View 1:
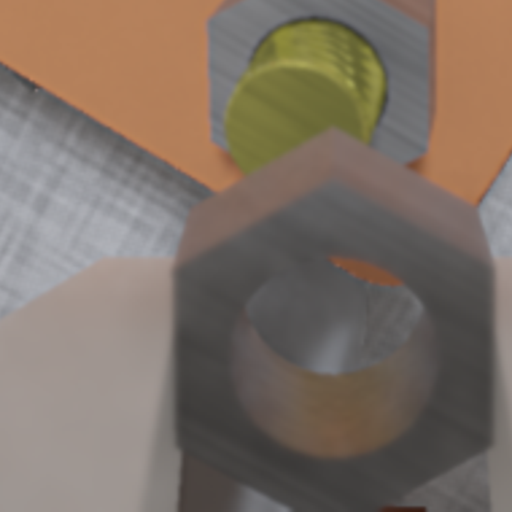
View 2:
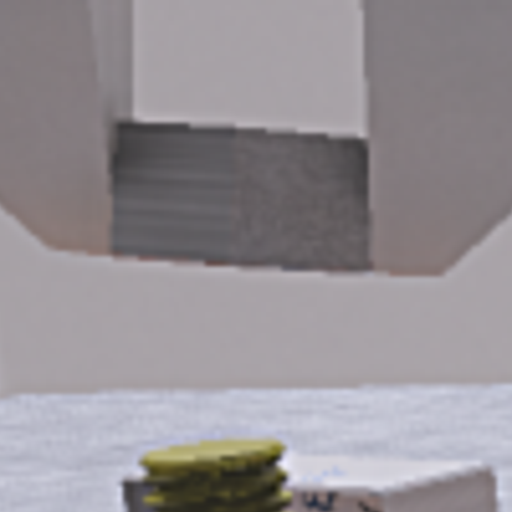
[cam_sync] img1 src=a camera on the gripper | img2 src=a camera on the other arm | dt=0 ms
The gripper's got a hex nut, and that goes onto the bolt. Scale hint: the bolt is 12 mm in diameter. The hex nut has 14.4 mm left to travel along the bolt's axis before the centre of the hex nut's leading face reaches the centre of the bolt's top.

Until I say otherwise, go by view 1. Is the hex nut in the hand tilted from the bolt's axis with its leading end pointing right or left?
Left

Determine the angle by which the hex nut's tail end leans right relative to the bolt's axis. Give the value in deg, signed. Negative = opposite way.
7

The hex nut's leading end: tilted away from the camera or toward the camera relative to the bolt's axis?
Away

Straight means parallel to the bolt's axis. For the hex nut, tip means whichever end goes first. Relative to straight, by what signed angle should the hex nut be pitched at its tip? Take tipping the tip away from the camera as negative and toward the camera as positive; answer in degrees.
+8°

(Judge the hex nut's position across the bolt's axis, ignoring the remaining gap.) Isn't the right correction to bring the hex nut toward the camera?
Yes

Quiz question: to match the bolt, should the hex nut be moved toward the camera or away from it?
Toward it
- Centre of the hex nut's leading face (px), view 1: (334, 285)
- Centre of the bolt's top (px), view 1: (294, 132)
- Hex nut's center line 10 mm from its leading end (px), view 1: (334, 356)
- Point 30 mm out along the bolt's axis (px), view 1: (195, 338)
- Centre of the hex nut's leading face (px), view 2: (248, 266)
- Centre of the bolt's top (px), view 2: (212, 448)
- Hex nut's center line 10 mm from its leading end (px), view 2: (254, 134)
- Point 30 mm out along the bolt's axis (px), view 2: (162, 64)
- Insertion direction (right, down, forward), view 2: [0.08, 0.97, 0.22]
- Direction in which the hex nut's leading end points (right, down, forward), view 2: [-0.07, 0.99, 0.13]
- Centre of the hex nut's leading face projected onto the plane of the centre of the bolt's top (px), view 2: (272, 451)
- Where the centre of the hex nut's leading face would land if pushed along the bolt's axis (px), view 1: (362, 194)

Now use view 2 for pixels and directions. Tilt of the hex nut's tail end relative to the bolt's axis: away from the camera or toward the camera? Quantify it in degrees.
Away, 4°

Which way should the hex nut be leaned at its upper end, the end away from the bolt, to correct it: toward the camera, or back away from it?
Toward the camera
